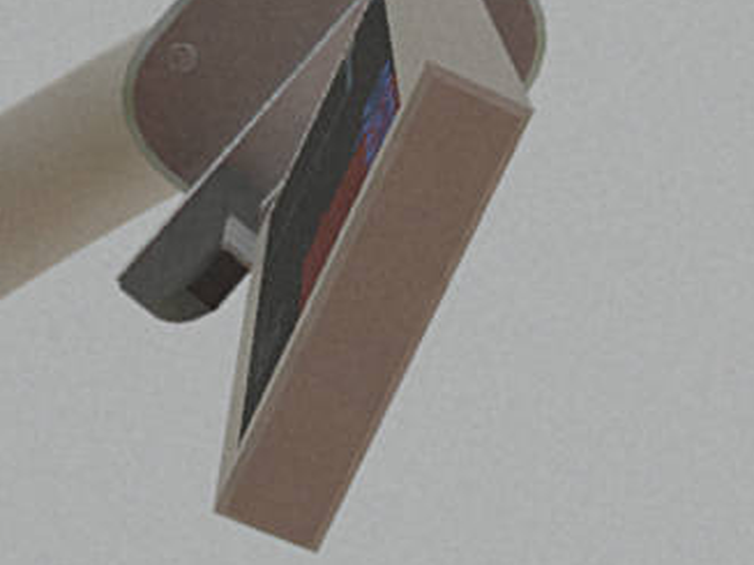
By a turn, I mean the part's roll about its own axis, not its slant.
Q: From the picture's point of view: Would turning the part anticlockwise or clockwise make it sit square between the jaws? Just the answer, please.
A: clockwise
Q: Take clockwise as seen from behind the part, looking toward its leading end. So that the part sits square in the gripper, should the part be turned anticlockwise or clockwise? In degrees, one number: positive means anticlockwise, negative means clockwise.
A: 16
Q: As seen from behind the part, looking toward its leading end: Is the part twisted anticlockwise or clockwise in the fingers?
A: clockwise
